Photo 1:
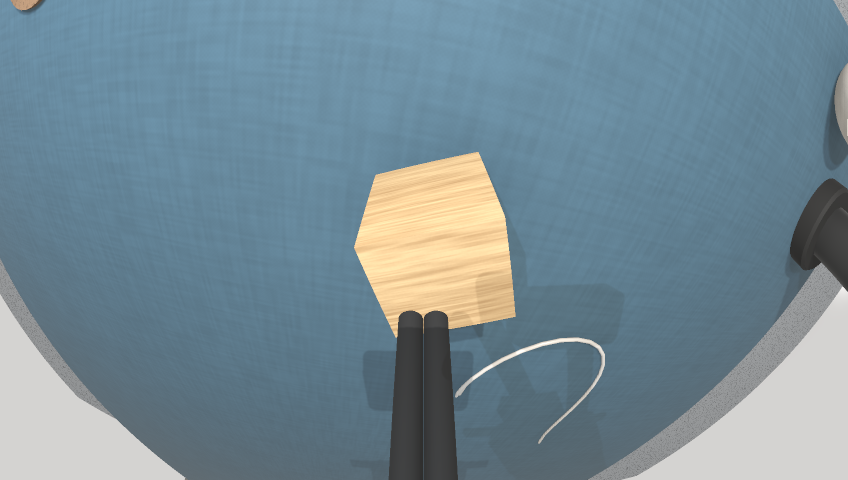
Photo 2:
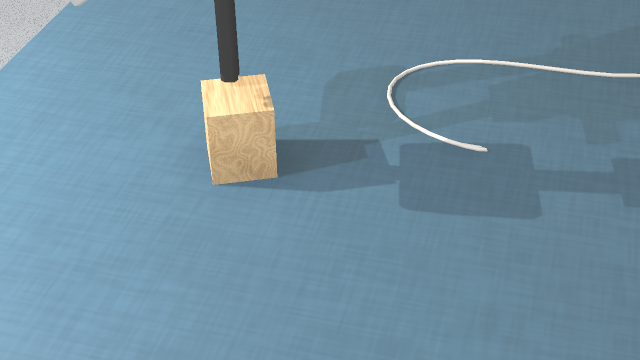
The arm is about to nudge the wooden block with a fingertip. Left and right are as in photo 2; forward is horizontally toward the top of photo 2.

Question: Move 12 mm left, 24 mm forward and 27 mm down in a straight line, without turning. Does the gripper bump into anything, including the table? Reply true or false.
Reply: true
